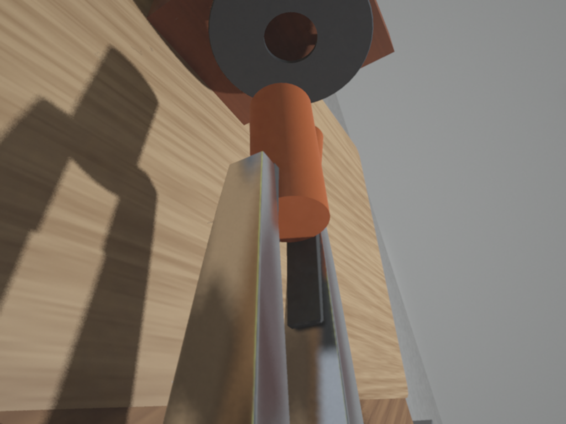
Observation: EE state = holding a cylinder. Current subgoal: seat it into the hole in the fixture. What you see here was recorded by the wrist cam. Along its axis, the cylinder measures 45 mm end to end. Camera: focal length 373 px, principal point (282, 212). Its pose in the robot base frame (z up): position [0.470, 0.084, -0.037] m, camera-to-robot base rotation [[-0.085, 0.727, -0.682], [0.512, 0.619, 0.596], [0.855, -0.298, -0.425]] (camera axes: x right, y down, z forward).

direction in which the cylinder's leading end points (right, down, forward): [-0.06, -0.80, 0.60]
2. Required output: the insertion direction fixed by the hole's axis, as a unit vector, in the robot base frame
[-0.99, -0.16, 0.00]
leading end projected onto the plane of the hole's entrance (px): (280, 38)
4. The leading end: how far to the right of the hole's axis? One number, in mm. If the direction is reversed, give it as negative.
-3.8
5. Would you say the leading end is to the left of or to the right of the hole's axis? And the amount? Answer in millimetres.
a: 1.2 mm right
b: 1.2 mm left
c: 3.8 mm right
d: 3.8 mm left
d
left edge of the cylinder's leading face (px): (249, 111)
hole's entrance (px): (290, 39)
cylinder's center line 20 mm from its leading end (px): (284, 153)
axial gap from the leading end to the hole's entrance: 42.4 mm
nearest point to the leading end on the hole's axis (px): (292, 110)
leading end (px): (280, 110)
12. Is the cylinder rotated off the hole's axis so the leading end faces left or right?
left
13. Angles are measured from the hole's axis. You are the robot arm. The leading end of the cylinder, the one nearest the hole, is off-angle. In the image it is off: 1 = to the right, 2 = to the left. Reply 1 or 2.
2
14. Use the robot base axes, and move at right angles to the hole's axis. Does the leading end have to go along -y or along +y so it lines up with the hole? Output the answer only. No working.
+y
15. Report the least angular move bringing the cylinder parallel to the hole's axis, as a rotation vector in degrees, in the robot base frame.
[-1, 4, 0]
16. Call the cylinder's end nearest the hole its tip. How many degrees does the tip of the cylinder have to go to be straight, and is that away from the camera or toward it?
2°, toward the camera
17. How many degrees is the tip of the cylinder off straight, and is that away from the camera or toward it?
2°, away from the camera
